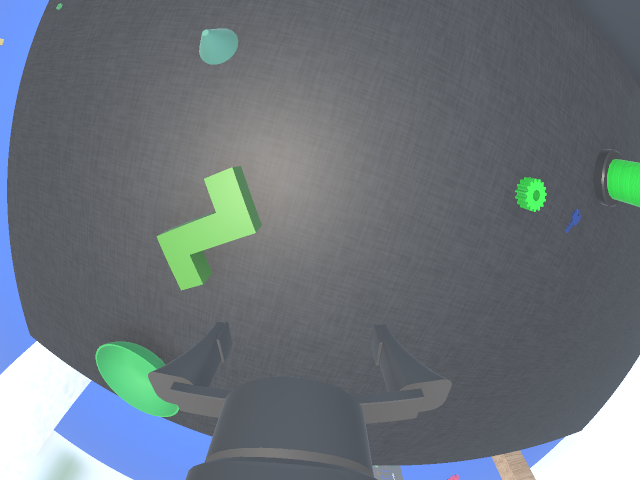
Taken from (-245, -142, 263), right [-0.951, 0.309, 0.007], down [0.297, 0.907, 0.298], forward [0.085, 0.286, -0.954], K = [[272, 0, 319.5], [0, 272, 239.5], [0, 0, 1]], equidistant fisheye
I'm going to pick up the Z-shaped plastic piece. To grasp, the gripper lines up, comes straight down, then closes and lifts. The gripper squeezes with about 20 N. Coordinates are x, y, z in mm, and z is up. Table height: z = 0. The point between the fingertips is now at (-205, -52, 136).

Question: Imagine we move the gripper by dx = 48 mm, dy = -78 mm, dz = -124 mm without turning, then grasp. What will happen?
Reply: It's held firmly, and lifts cleanly.

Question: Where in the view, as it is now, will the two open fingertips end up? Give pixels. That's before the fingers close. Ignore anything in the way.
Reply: (195, 202) and (277, 199)

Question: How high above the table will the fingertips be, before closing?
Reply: 12 mm
